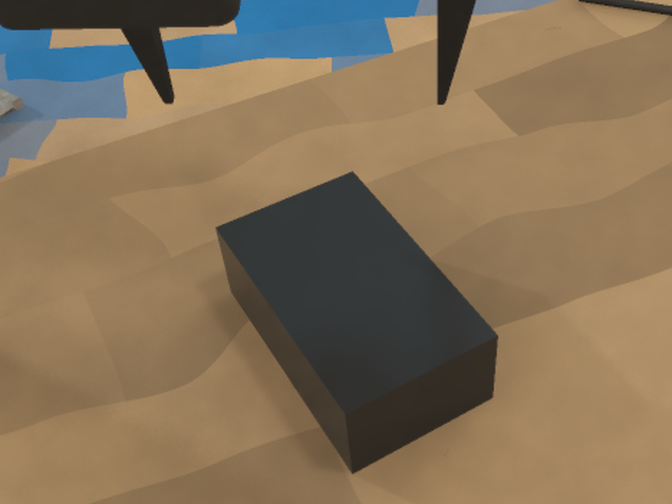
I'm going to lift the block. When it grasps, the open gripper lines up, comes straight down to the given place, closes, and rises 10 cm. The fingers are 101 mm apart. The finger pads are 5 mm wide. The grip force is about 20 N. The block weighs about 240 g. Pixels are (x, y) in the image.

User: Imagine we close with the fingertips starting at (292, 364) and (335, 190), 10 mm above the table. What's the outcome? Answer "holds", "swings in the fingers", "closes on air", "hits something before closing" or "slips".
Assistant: hits something before closing
